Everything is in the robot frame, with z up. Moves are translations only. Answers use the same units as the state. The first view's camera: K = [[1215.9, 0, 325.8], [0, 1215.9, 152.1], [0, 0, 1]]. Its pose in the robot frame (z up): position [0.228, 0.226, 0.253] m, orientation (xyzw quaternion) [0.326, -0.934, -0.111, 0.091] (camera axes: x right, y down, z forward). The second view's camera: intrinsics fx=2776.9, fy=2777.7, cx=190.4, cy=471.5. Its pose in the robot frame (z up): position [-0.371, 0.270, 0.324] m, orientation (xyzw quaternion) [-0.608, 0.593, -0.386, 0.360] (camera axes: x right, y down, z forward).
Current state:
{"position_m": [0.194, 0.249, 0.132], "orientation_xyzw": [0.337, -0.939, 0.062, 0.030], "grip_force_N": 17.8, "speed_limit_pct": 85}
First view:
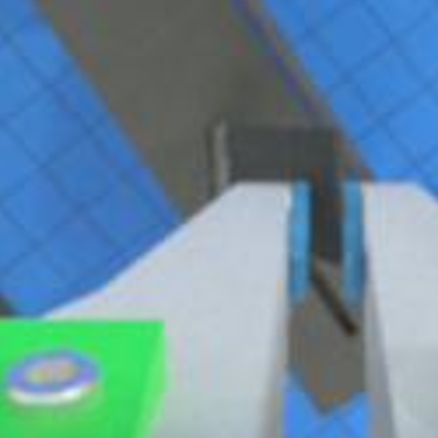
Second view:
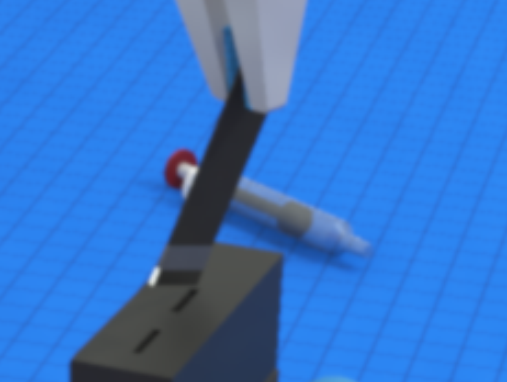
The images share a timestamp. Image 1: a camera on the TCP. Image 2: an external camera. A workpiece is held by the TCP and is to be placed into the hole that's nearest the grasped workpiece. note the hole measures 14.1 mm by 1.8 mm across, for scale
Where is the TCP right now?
[0.194, 0.249, 0.132]
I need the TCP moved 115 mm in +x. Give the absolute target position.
[0.309, 0.249, 0.132]
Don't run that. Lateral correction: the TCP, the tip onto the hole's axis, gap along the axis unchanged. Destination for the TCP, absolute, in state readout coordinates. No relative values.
[0.191, 0.246, 0.132]
